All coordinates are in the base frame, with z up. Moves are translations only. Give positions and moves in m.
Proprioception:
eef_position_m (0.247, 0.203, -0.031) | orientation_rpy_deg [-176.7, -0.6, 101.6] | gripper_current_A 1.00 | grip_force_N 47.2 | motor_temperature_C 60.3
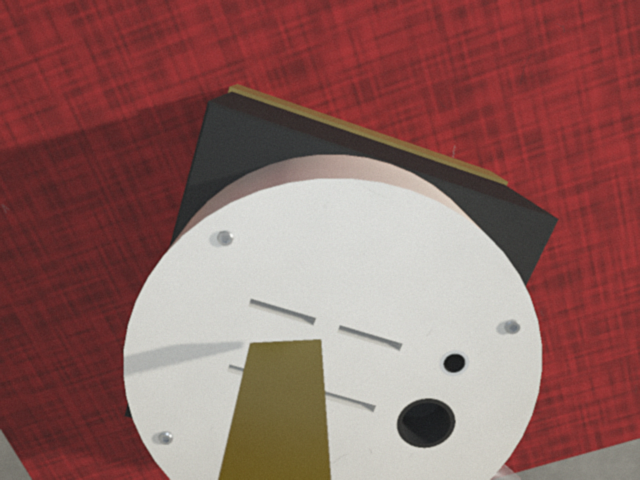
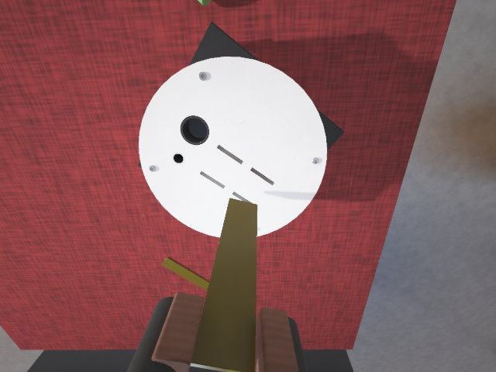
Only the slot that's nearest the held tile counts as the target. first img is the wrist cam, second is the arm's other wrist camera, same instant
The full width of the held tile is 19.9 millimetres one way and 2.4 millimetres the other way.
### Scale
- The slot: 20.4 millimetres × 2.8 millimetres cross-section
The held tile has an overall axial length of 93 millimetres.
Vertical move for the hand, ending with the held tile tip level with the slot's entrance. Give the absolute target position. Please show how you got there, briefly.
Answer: Now at (0.247, 0.203, -0.031)
Move by (0.000, 0.000, -0.012)
x: 0.247 + 0.000 = 0.247
y: 0.203 + 0.000 = 0.203
z: -0.031 - 0.012 = -0.043
Answer: (0.247, 0.203, -0.043)
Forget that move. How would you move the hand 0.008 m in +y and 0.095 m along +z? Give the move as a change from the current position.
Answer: (0.000, 0.008, 0.095)
